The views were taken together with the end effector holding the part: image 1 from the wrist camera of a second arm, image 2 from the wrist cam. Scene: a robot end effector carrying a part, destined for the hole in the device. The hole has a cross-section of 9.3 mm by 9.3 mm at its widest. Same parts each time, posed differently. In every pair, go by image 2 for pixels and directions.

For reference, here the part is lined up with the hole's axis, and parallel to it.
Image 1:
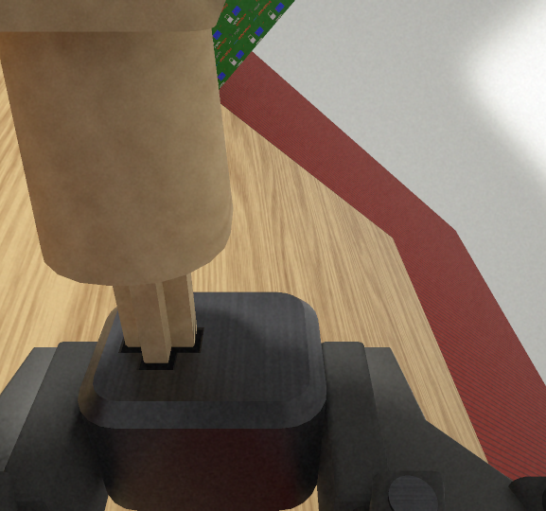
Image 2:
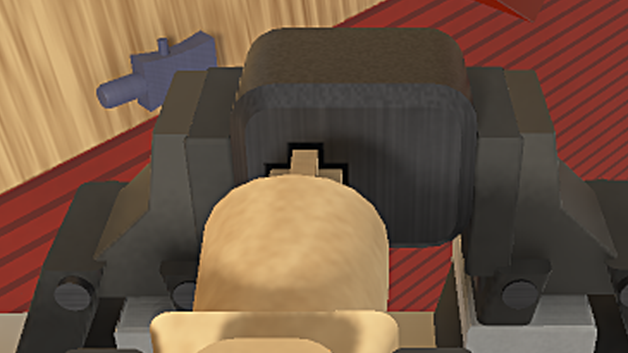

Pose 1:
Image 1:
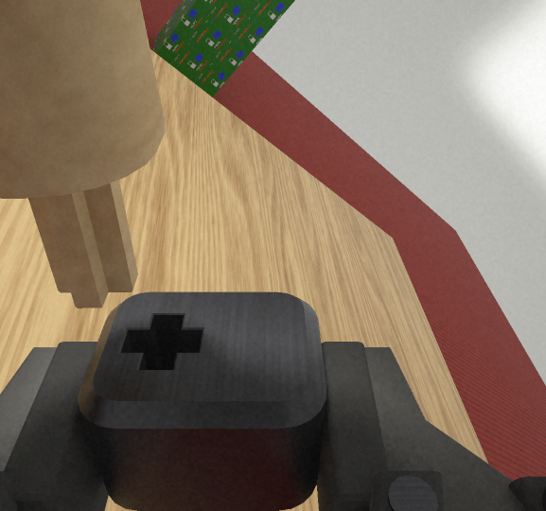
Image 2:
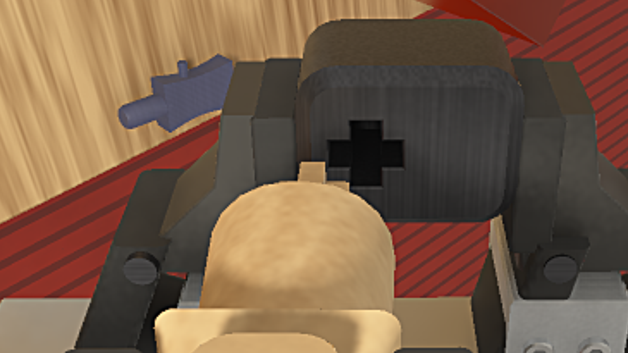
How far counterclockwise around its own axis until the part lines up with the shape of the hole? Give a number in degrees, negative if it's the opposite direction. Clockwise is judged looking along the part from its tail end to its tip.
0
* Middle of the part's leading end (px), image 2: (314, 191)
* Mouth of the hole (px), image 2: (365, 154)

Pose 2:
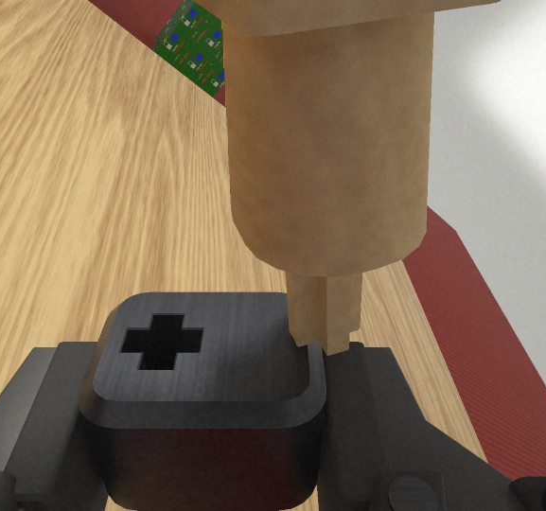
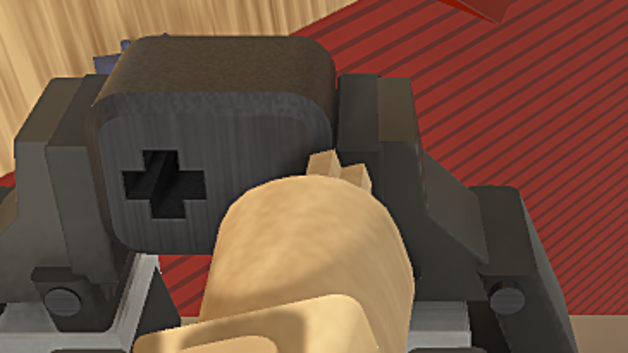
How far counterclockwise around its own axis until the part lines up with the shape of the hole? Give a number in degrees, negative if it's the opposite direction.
-18
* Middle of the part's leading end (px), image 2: (334, 180)
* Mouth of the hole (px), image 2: (164, 186)

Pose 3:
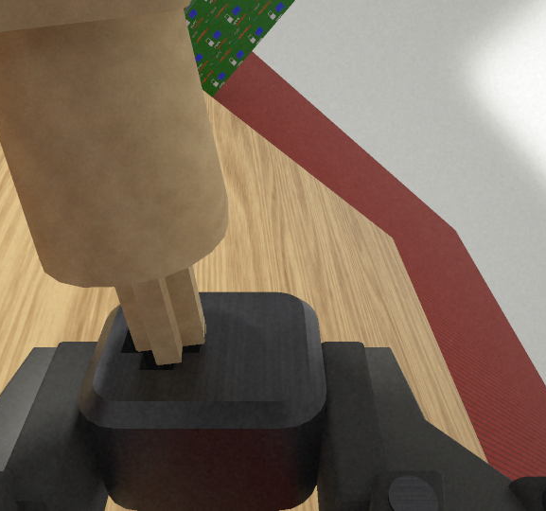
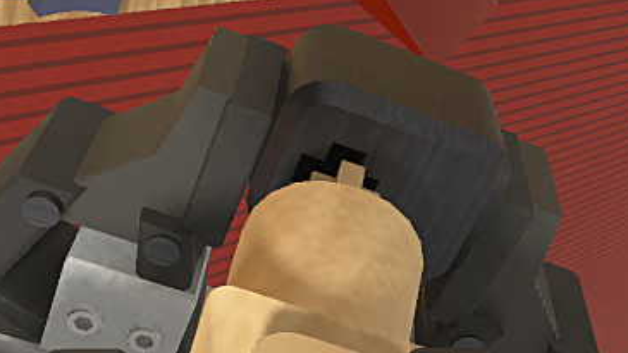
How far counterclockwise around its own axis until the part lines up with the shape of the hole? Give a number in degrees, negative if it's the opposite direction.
-4
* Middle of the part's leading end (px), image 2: (343, 191)
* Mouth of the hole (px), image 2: (334, 181)

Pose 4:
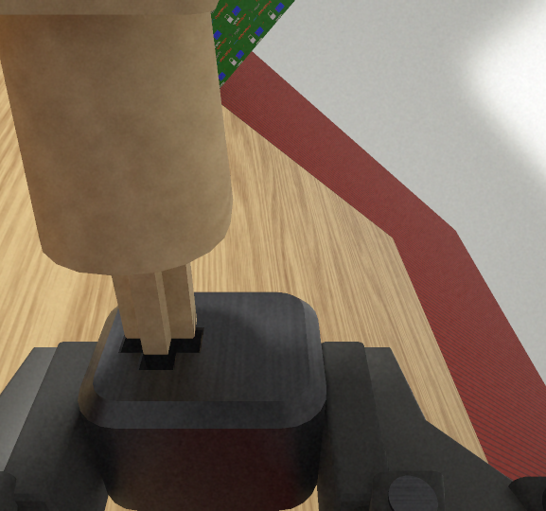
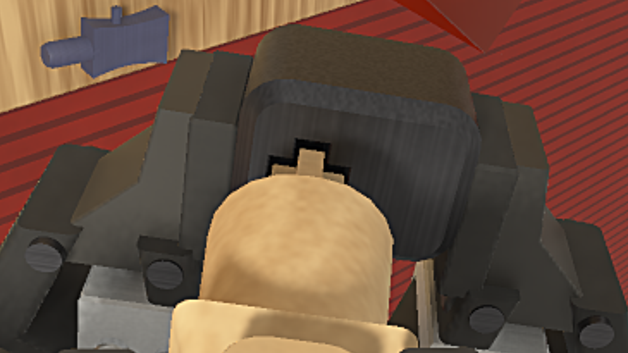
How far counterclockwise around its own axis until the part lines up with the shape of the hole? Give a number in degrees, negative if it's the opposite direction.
0
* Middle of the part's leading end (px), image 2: (307, 179)
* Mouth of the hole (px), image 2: (307, 176)

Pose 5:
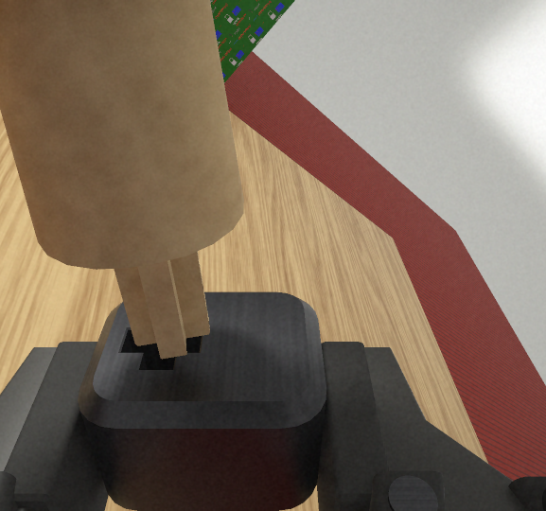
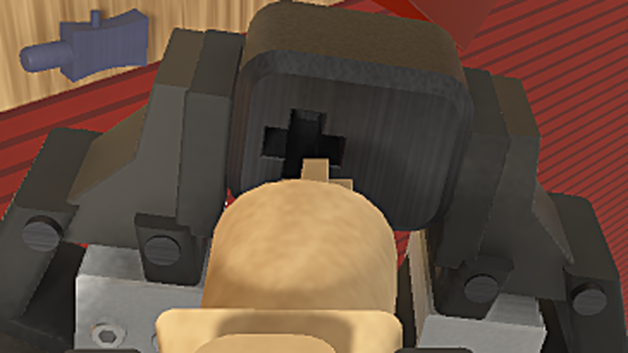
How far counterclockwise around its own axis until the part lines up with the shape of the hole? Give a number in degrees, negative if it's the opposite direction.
-10
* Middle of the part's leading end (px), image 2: (317, 188)
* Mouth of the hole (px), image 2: (303, 147)
